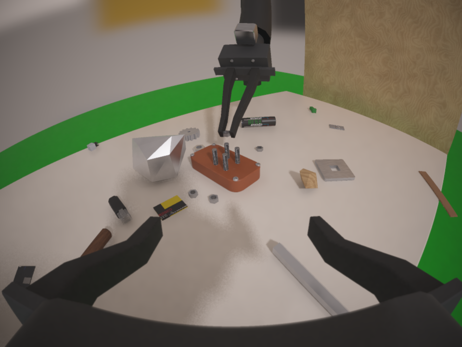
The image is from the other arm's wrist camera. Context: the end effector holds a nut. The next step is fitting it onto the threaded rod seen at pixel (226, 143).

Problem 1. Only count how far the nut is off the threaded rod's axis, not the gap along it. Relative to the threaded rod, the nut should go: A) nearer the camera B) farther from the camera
A
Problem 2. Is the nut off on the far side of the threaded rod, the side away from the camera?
Yes
